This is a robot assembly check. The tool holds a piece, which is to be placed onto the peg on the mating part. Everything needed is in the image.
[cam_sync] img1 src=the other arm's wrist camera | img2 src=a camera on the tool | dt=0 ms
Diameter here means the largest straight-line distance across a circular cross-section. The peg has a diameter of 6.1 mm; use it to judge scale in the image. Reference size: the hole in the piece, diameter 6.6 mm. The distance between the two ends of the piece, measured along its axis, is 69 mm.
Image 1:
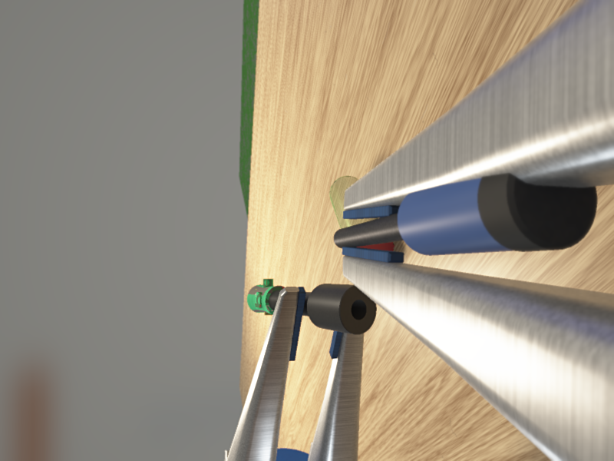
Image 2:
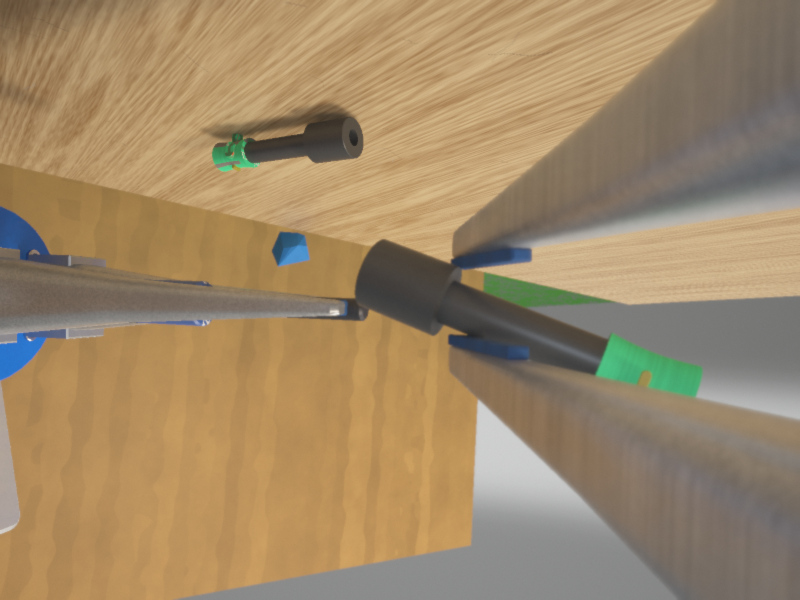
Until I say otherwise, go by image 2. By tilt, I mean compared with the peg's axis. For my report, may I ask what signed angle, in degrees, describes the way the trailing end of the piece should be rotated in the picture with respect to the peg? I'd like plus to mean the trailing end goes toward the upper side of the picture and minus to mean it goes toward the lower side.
+19°

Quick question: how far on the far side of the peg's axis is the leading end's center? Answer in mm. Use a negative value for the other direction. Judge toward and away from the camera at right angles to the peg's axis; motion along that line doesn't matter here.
-22.2

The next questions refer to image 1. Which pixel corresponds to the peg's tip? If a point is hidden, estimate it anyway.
(342,238)

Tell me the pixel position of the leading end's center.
(359,309)

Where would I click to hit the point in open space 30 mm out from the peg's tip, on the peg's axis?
(315,244)

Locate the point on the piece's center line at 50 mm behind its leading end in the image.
(280,300)

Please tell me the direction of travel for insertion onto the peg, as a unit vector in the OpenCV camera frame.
[0.25, -0.09, -0.97]

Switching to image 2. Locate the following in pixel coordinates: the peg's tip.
(365,309)

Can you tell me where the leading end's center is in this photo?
(372,272)

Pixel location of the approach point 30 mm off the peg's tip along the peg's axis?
(477,314)

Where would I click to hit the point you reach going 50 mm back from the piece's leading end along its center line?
(590,358)

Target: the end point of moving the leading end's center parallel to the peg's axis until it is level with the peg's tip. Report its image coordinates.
(331,271)

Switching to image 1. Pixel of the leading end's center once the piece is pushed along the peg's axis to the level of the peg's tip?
(370,312)

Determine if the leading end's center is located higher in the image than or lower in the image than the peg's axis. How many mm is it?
Lower, 21.9 mm

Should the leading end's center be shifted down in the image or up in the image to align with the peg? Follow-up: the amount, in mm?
Up, 21.9 mm

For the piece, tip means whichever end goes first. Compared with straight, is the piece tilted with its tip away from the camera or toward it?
It's tilted with its tip away from the camera.
